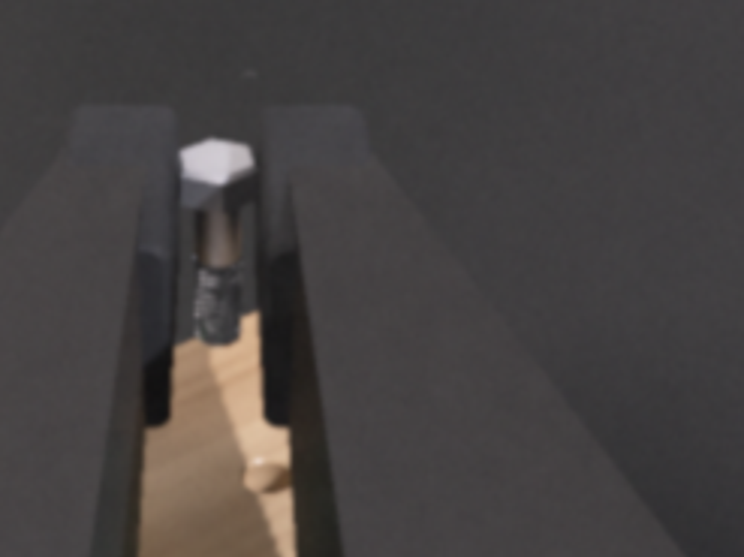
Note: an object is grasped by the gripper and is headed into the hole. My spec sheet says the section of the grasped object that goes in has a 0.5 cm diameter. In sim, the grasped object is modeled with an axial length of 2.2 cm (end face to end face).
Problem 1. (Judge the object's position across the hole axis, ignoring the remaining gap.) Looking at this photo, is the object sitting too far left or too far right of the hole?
It's sitting too far left.

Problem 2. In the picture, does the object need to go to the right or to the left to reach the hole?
It needs to go to the right.

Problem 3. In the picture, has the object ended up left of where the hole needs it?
Yes

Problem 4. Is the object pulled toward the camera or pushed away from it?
pushed

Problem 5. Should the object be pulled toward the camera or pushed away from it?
pulled

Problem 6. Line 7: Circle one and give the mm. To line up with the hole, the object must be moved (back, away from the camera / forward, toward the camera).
Forward, toward the camera, 10 mm
